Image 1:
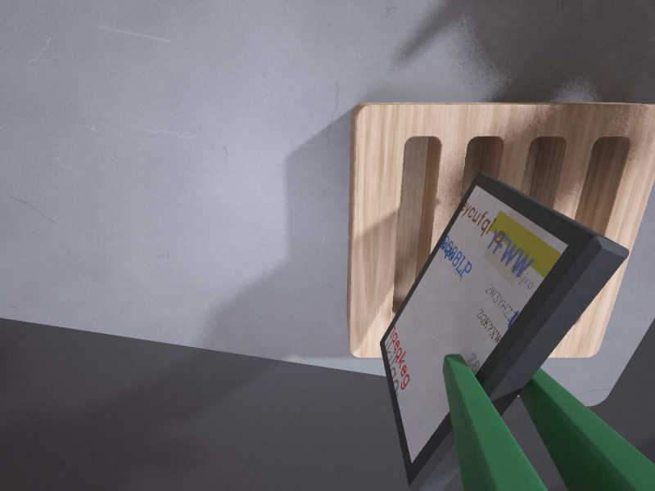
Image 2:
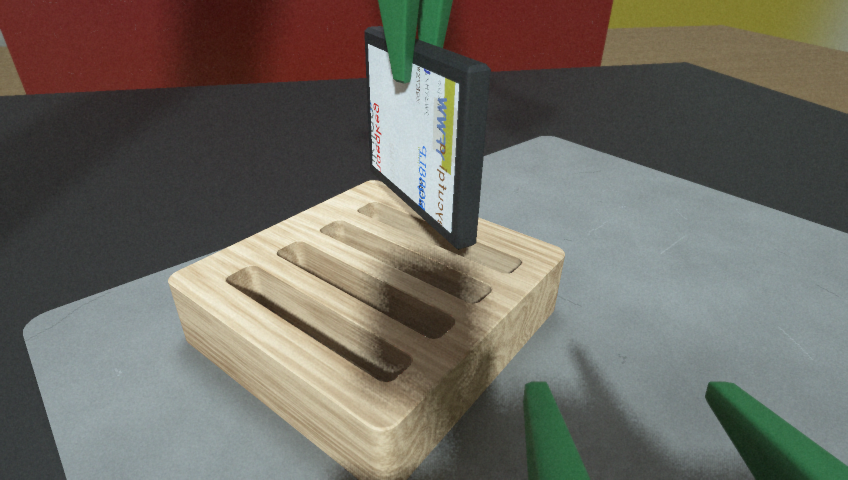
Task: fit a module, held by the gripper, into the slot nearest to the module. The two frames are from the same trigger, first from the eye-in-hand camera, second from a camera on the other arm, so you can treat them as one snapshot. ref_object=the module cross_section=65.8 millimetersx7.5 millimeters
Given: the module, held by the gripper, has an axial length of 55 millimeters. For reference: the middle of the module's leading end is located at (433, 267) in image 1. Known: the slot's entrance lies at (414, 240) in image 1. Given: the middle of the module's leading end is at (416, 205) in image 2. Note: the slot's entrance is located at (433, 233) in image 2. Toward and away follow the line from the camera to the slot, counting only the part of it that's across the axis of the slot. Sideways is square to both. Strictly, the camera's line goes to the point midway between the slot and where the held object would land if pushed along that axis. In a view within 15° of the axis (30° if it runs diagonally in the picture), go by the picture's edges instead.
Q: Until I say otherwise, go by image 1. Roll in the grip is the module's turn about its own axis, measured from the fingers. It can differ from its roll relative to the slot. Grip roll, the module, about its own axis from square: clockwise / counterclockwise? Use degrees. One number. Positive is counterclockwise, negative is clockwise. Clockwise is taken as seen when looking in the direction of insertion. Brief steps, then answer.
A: Across its leading end, its midline runs from (389, 342) to (485, 178)
Square in the fingers, that would run from (423, 348) to (444, 169)
So it's rolled about 23° clockwise
Final answer: -23

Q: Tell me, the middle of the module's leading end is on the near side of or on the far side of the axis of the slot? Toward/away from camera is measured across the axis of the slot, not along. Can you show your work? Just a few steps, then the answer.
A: Image 1: leading end at (433, 267), slot at (414, 240)
Image 2: leading end at (416, 205), slot at (433, 233)
Let g be the gap along the axis, d the offset away from image 1's camera, and s the offset to the right in image 1
s ≈ 1.0 mm
In image 1 it looks 10.5 mm out along the axis: 0.42 g + 0.91 d - 0.01 s = 10.5
In image 2 it looks 9.6 mm out along the axis: 0.86 g + 0.04 d - 0.51 s = 9.6
Solving: g = 11.5 mm, d = 6.3 mm
Final answer: far side

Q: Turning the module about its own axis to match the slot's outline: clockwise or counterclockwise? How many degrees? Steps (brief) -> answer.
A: Across its leading end, its midline runs from (389, 342) to (485, 178)
Matched to the slot, that would run from (423, 348) to (444, 169)
So it's rolled about 23° clockwise
Final answer: 23° counterclockwise
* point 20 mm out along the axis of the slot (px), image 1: (428, 265)
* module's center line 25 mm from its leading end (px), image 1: (457, 309)
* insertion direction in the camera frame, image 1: [0.00, -0.38, 0.93]
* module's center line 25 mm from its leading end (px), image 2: (417, 138)
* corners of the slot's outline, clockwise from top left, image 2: (354, 210), (374, 200), (525, 260), (508, 275)
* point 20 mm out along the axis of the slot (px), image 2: (434, 183)
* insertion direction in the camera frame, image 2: [-0.02, 0.85, 0.53]
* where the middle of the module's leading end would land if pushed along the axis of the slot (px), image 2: (416, 233)
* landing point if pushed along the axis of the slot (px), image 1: (424, 253)

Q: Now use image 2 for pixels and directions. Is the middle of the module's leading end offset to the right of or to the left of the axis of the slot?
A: left

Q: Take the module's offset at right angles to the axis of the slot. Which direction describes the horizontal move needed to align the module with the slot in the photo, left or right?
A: Right
